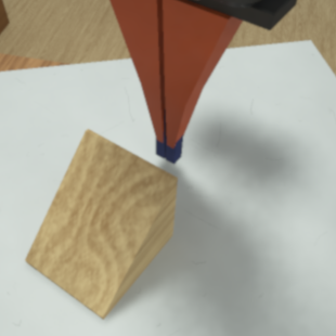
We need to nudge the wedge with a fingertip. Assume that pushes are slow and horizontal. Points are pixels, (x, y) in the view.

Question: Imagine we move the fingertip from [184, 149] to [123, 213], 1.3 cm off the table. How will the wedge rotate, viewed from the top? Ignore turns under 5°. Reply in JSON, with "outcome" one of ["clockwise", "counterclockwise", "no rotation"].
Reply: {"outcome": "no rotation"}
